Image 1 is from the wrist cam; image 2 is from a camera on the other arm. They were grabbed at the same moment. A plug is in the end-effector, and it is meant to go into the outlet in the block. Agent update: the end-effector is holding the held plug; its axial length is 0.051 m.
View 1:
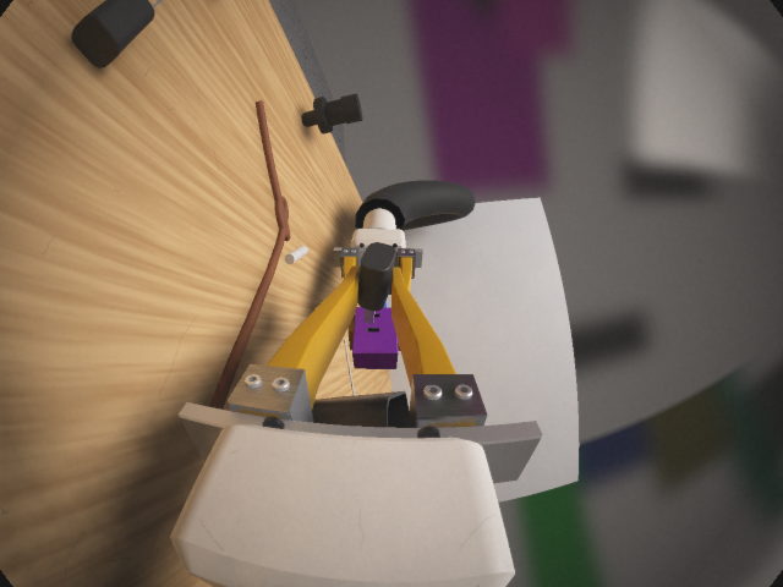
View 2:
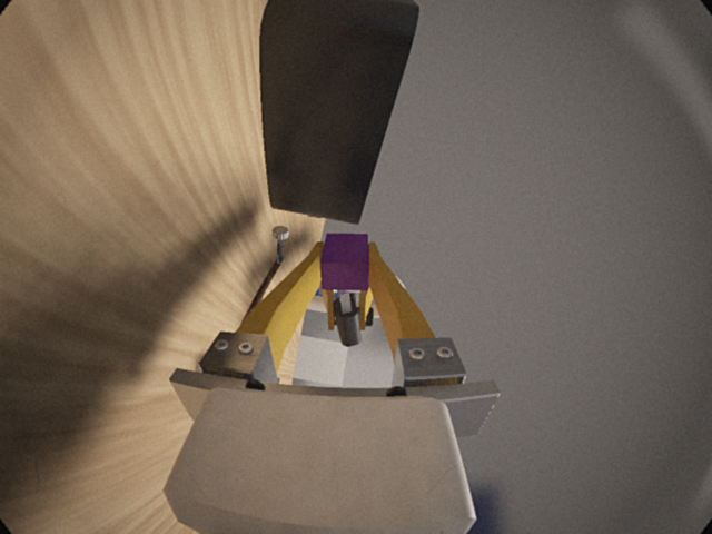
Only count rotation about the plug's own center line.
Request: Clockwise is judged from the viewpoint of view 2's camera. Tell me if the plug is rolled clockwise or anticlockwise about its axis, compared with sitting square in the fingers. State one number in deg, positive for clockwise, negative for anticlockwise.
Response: -14
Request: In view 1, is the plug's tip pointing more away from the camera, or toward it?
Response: Away
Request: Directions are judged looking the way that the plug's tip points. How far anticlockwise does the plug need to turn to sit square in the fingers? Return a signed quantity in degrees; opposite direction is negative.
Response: 14
